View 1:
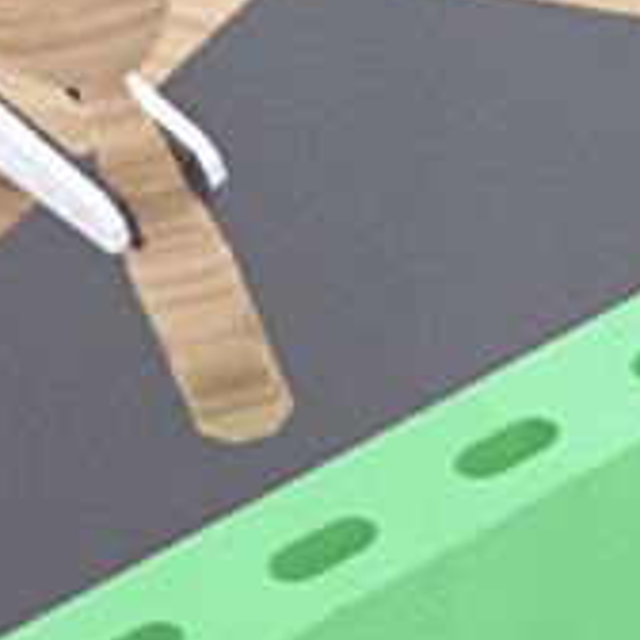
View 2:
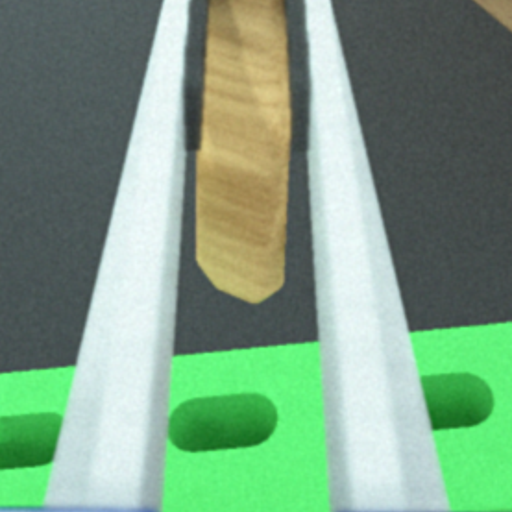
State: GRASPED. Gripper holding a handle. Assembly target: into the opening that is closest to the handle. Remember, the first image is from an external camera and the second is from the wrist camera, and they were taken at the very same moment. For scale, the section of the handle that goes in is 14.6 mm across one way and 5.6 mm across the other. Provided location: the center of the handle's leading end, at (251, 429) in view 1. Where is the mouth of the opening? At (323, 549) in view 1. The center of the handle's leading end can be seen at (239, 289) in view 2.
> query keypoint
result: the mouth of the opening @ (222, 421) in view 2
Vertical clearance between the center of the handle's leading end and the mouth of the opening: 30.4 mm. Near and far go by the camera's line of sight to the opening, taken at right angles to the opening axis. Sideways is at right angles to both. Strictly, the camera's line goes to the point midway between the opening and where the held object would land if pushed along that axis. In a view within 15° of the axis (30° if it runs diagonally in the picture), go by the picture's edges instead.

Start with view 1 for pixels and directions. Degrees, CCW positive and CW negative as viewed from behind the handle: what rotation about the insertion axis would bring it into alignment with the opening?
29°
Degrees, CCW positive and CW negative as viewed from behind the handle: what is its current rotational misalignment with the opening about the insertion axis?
-29°
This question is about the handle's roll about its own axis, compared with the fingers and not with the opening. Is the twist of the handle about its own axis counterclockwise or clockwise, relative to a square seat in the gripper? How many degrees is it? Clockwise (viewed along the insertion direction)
29° clockwise
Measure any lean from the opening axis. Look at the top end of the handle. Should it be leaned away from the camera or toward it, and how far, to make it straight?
Away from the camera, 12 degrees
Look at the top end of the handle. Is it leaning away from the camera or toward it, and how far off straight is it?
Toward the camera, 12 degrees
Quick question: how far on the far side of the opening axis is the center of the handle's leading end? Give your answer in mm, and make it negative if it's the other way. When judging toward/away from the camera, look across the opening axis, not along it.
-6.1
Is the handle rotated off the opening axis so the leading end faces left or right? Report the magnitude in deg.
6° right
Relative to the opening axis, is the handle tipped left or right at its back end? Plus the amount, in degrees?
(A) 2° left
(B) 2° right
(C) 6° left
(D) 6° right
C
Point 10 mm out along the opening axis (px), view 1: (310, 500)
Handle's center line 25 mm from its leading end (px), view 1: (206, 324)
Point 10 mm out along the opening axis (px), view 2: (211, 387)
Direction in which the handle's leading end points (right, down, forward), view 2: [-0.01, 0.89, 0.46]
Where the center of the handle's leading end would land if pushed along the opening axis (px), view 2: (268, 401)
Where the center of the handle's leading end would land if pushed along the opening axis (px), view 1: (291, 580)
